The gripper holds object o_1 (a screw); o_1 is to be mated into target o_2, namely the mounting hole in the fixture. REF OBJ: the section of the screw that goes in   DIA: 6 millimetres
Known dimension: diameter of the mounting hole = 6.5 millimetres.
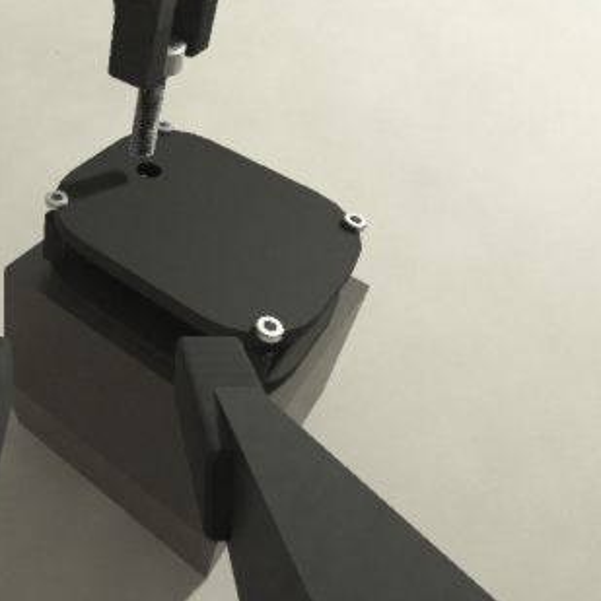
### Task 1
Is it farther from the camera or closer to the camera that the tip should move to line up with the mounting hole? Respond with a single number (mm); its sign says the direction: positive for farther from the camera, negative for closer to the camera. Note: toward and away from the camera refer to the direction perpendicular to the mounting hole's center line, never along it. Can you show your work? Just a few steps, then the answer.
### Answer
Tip at (141, 151), mounting hole at (148, 169)
Gap along the axis ≈ 5.9 mm
Pushed straight in, it lands at (138, 171)
Its miss has a component of 3.0 px closer to the camera
Scale that way ≈ 2.42 px/mm
Offset = 3.0 / 2.42 = 1.2 mm
Answer: 1.2
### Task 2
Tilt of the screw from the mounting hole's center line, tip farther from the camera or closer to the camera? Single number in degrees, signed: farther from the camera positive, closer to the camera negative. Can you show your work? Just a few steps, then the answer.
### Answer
If it were straight, the screw would be seen about 55° from end-on
It's seen about 56° from end-on
Its rear end leans 56 - 55 = 1° farther from the camera, so its tip points closer to the camera
Answer: -1
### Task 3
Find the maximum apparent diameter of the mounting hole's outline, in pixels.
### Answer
26 px
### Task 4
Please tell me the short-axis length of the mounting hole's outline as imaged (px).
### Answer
15 px
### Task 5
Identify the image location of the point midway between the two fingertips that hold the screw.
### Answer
(159, 60)
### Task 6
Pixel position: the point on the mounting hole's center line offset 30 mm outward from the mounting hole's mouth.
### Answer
(168, 60)
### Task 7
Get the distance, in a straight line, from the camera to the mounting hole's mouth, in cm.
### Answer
16.8 cm
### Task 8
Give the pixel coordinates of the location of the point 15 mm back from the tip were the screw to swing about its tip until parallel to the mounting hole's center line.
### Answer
(150, 97)
